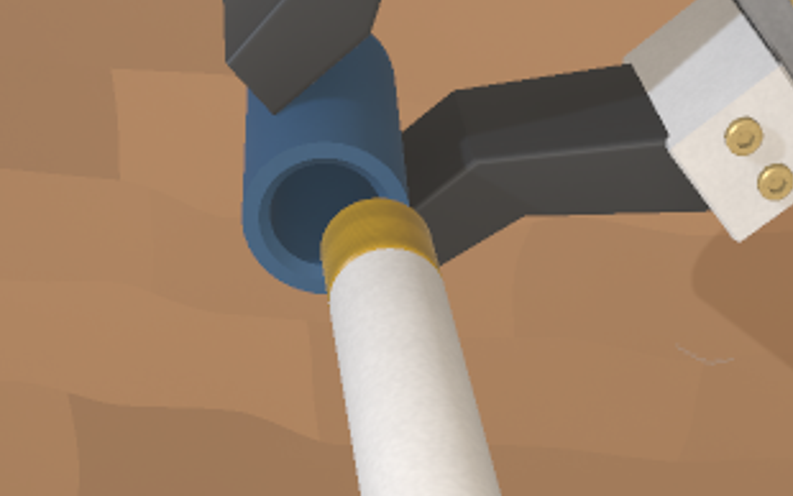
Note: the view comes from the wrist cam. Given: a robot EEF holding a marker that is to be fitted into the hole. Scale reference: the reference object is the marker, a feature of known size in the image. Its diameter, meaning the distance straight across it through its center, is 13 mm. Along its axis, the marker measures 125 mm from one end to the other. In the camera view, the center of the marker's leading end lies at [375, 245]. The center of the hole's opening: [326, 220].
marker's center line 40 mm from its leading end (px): [419, 446]
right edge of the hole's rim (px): [383, 218]
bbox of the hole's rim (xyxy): [269, 168, 383, 270]
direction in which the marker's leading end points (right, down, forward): [-0.17, -0.67, 0.73]
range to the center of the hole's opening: 19.9 cm
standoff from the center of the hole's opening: 8.0 mm
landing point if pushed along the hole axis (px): [373, 211]
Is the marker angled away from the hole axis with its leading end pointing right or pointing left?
left
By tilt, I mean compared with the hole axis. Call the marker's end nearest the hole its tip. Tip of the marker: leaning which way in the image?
Left
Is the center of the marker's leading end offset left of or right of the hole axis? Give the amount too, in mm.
right, 5.6 mm
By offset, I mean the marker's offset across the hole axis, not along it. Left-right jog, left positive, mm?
5.6 mm
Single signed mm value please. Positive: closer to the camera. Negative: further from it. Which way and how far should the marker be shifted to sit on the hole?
-1.0
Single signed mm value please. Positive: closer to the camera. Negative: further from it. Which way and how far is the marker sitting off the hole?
1.0
